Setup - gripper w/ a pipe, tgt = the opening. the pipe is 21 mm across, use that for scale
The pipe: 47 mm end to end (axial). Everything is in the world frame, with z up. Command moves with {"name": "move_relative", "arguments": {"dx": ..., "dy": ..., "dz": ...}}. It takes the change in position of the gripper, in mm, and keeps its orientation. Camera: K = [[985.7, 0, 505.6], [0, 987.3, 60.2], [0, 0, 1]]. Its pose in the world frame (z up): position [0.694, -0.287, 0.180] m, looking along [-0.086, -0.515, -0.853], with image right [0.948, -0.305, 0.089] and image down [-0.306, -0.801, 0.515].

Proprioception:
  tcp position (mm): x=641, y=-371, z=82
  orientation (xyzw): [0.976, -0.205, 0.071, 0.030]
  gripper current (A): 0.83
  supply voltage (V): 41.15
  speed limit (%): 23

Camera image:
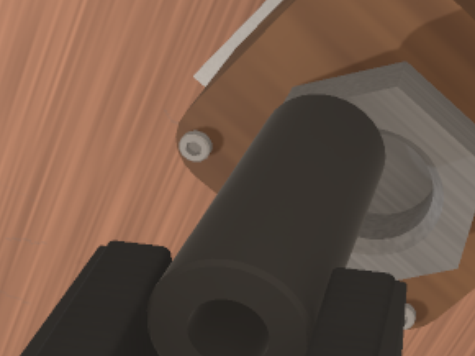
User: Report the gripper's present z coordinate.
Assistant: 82
